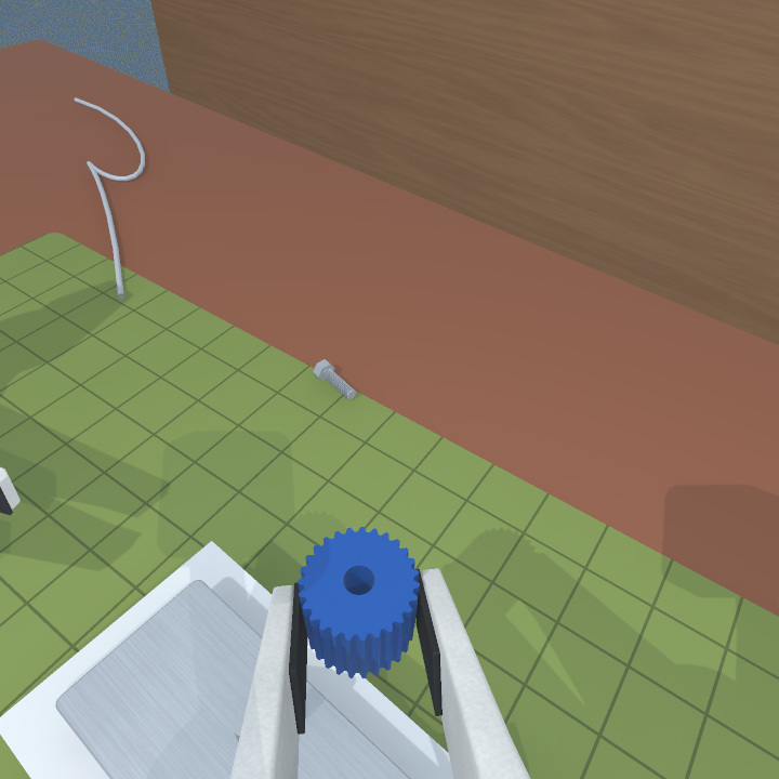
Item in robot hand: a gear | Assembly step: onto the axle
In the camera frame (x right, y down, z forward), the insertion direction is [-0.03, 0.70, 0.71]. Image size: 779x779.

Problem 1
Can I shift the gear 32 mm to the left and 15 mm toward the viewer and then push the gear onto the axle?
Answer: Yes. It's already straight, so go ahead.
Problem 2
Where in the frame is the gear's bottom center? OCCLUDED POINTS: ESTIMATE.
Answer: [360, 621]
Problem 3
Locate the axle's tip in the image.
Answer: [243, 723]
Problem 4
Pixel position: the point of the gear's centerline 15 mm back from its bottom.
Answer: [359, 596]
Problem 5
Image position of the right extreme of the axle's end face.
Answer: [254, 720]
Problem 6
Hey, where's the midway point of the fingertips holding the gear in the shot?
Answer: [359, 603]
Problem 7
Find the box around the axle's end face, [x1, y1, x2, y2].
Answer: [231, 711, 254, 736]
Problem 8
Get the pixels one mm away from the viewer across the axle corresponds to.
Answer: 4.4
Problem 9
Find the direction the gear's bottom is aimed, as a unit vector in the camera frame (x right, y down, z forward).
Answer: [-0.02, 0.69, 0.72]
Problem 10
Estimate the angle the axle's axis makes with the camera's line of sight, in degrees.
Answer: 19.0
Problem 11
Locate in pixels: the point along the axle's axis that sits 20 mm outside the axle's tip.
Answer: [230, 693]
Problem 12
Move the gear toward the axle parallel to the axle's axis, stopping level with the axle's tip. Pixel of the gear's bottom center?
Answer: [360, 631]
